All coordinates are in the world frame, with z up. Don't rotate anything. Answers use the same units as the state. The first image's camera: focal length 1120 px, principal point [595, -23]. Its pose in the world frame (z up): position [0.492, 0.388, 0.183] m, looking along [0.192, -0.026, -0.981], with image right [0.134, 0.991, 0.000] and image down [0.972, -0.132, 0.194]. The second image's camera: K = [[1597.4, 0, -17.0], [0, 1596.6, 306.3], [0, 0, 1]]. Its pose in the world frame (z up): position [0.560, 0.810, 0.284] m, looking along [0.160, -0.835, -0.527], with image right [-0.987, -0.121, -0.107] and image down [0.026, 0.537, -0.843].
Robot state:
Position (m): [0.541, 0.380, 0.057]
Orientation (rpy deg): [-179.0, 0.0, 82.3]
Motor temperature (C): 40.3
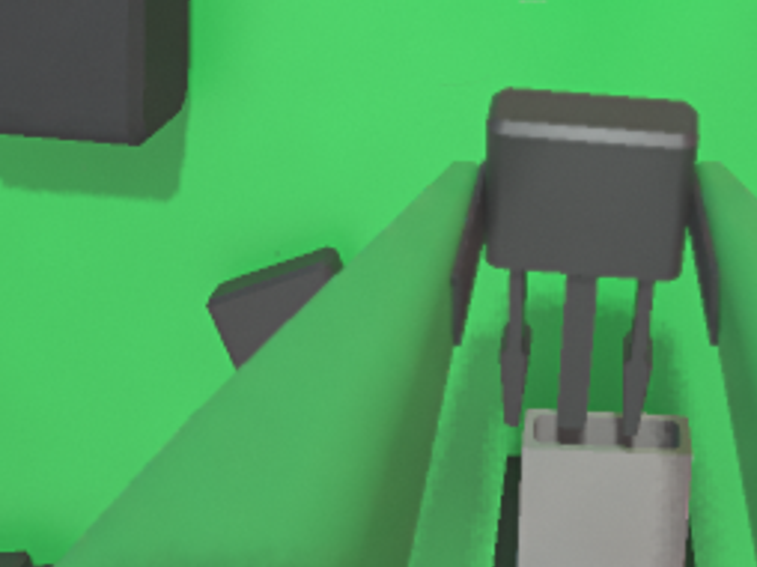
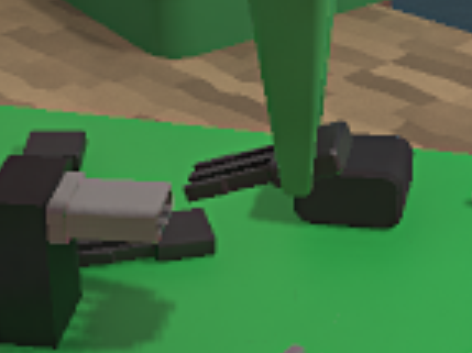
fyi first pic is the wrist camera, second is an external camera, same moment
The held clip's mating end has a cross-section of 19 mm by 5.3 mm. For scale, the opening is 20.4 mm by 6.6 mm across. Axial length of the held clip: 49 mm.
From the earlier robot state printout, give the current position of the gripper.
[0.541, 0.380, 0.057]

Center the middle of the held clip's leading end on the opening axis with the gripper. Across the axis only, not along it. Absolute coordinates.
[0.542, 0.385, 0.049]
